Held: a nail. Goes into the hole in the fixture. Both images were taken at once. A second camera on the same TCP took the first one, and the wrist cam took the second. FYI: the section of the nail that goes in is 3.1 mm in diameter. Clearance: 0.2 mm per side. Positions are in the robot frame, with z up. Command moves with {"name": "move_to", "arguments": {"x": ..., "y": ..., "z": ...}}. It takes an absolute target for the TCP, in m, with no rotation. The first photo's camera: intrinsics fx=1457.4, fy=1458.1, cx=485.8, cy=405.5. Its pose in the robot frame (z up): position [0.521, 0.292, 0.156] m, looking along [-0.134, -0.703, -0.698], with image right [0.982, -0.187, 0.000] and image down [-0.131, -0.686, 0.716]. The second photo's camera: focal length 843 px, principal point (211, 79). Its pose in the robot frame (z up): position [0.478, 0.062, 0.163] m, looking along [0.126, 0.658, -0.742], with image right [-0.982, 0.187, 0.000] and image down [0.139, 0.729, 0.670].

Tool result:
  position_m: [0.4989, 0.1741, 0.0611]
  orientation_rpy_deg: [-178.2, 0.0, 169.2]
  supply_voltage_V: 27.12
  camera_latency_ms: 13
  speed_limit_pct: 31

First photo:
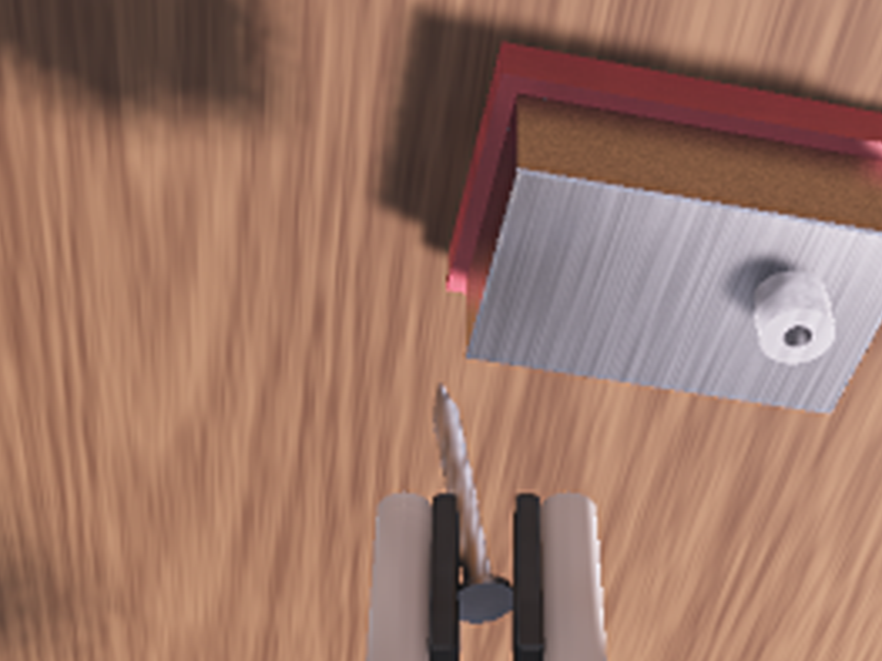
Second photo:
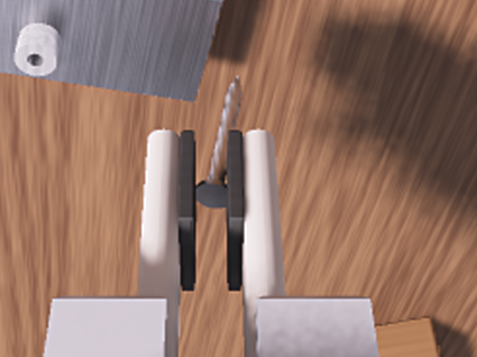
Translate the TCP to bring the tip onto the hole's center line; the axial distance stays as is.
{"name": "move_to", "arguments": {"x": 0.5408, "y": 0.1674, "z": 0.0611}}
